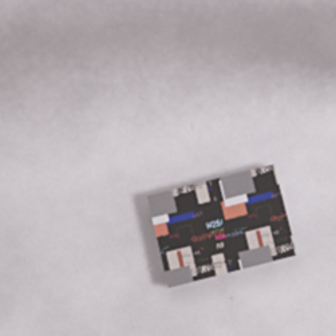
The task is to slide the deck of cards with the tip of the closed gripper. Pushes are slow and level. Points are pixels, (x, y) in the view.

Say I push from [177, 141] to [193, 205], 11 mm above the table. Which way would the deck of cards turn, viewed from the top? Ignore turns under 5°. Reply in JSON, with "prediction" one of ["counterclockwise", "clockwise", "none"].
{"prediction": "counterclockwise"}
